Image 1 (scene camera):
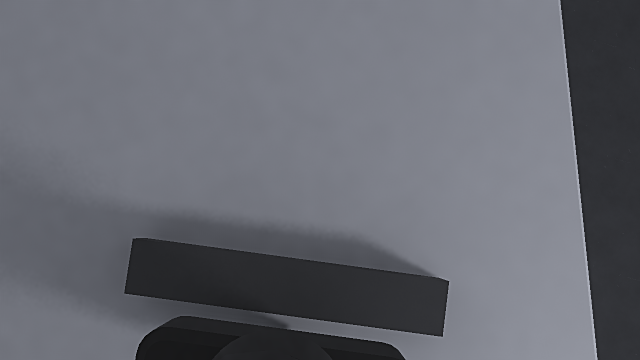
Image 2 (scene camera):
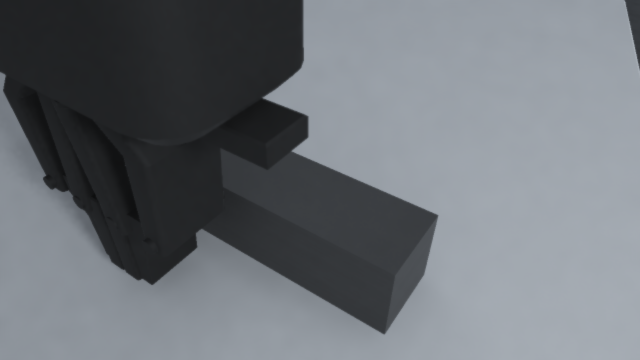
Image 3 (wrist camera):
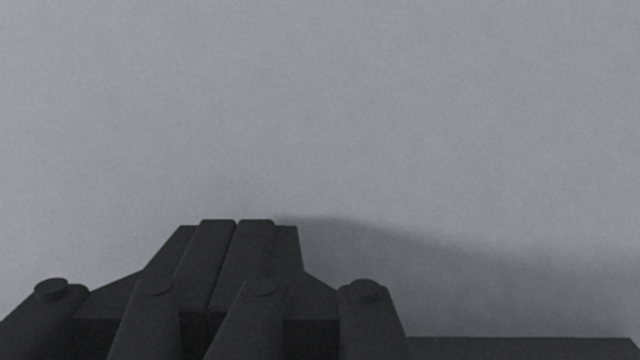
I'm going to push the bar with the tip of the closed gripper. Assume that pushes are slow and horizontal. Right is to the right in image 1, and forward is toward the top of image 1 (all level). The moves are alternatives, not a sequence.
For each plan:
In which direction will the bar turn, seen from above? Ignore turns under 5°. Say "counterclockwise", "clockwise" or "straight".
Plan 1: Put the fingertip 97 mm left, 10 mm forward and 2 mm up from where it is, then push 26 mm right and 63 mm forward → clockwise
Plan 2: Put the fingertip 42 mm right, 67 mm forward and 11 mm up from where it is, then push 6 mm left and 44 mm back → clockwise
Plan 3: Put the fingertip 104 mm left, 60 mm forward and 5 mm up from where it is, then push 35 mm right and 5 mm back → straight
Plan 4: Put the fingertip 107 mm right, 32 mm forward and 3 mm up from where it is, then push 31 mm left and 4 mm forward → straight
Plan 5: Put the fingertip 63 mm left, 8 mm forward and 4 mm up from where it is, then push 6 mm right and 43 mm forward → clockwise
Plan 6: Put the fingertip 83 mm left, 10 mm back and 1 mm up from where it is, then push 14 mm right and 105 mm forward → clockwise
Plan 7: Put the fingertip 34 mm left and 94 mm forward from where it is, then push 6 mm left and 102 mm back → counterclockwise
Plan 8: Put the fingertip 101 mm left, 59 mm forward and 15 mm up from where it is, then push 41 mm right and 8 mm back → straight
